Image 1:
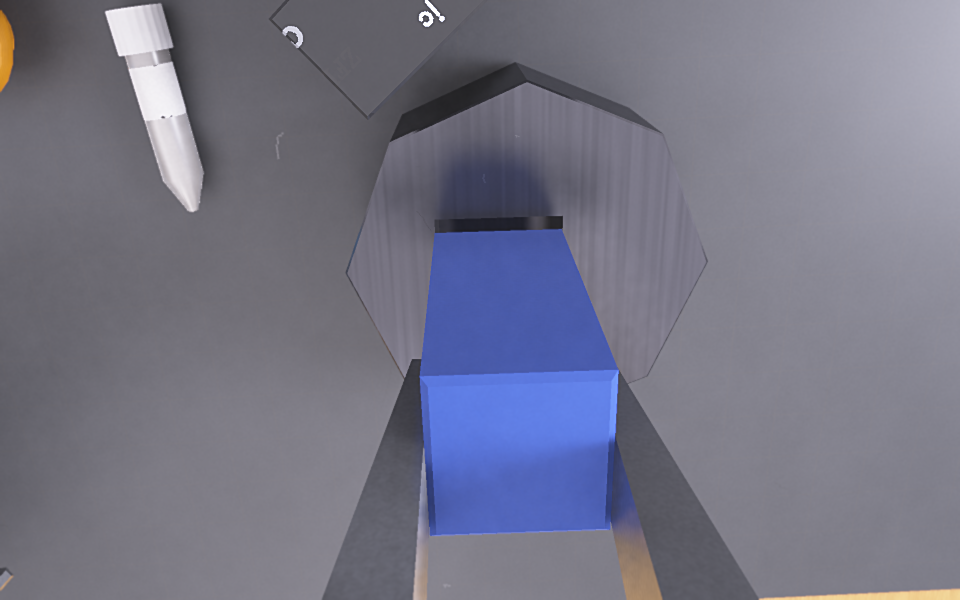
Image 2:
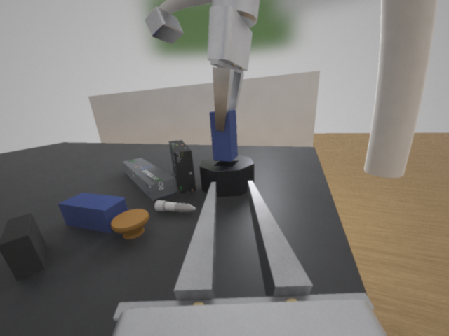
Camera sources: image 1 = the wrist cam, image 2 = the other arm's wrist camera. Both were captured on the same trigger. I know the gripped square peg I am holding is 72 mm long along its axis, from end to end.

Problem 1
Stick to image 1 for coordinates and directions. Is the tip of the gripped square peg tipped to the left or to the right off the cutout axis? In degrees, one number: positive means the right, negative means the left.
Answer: 0
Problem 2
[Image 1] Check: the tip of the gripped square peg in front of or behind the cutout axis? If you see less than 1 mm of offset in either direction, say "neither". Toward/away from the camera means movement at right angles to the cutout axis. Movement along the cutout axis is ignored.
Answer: neither
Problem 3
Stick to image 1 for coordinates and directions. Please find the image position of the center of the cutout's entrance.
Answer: [499, 277]
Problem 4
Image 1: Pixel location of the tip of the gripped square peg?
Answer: [499, 288]
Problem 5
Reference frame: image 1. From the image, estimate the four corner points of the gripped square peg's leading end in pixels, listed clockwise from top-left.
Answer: [440, 236], [556, 232], [554, 337], [445, 340]
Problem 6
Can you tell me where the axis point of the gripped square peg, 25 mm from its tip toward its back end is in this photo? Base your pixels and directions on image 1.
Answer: [504, 331]
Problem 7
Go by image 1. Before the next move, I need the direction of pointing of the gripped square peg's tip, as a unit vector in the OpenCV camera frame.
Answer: [-0.02, -0.39, 0.92]
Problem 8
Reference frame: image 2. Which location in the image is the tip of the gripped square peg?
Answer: [225, 158]
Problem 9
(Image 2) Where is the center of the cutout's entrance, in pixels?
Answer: [226, 163]
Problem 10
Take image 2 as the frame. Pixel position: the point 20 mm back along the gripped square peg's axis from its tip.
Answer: [225, 146]
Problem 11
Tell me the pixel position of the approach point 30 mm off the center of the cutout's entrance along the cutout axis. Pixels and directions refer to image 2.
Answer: [225, 144]
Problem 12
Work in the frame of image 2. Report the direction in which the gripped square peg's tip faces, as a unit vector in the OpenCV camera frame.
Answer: [0.06, 0.94, 0.32]
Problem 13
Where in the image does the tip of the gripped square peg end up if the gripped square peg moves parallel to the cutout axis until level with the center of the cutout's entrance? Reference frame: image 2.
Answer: [226, 163]
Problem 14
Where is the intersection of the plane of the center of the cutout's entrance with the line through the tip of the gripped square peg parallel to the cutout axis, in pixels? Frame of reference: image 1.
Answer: [497, 277]
